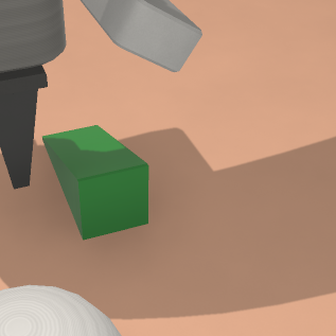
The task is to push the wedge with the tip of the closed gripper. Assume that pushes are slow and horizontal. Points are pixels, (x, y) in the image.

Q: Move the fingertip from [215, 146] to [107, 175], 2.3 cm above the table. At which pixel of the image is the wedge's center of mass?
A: [96, 174]

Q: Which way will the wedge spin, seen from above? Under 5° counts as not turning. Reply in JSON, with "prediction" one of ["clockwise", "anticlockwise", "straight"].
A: {"prediction": "clockwise"}
